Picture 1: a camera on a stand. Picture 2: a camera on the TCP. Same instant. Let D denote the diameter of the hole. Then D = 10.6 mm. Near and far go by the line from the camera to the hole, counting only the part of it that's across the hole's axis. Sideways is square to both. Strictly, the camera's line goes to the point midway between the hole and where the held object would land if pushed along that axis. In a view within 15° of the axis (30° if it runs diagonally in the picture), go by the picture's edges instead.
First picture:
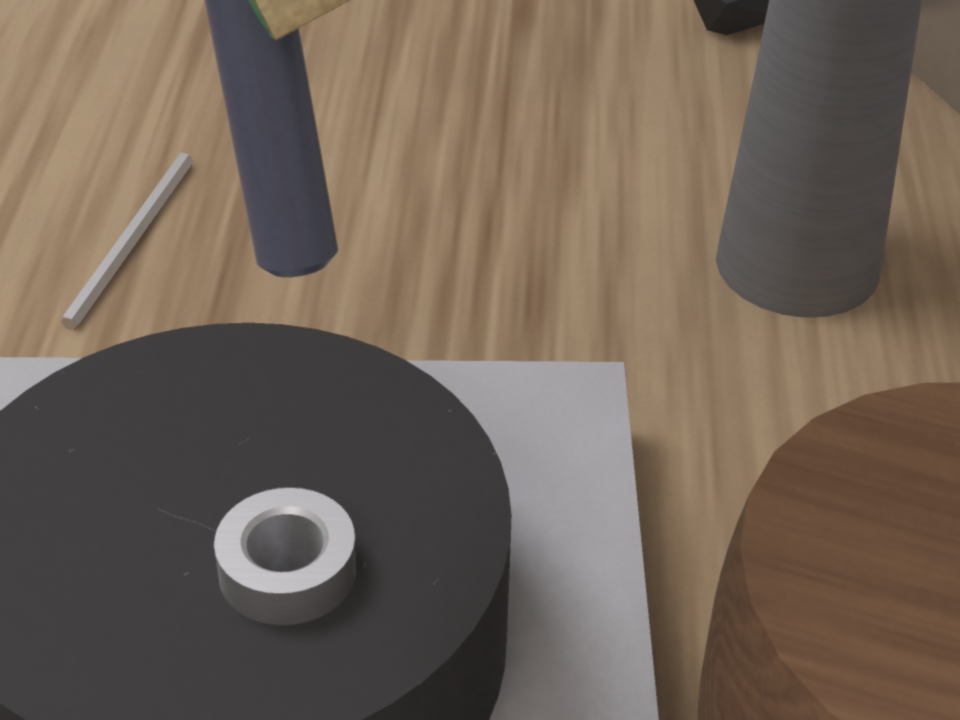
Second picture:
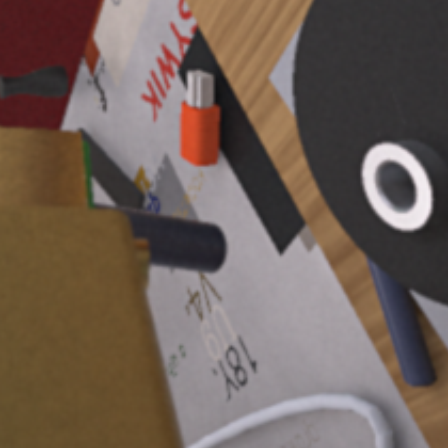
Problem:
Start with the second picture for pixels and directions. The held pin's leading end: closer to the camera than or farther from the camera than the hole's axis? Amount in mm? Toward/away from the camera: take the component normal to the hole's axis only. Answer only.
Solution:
closer, 0.6 mm

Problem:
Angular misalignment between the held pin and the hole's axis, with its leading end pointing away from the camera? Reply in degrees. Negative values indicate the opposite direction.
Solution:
14.1

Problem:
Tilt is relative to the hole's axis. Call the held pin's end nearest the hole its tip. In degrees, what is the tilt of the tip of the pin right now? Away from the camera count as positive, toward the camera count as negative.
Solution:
+14.1°
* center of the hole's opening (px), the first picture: (284, 538)
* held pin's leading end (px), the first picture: (299, 266)
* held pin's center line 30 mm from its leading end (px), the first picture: (251, 13)
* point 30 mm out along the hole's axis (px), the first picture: (269, 380)
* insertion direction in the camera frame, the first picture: [-0.01, 0.74, 0.68]
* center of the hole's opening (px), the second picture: (395, 186)
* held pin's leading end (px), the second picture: (215, 248)
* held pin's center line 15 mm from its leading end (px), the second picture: (156, 239)
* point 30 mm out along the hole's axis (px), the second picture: (286, 207)
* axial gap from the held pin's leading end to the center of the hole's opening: 49.8 mm
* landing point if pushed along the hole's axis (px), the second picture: (405, 209)
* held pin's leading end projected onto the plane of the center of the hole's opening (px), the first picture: (320, 547)

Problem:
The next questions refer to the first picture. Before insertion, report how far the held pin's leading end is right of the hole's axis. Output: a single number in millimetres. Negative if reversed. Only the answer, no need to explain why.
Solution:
4.7

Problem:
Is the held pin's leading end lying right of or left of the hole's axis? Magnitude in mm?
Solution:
right, 4.7 mm
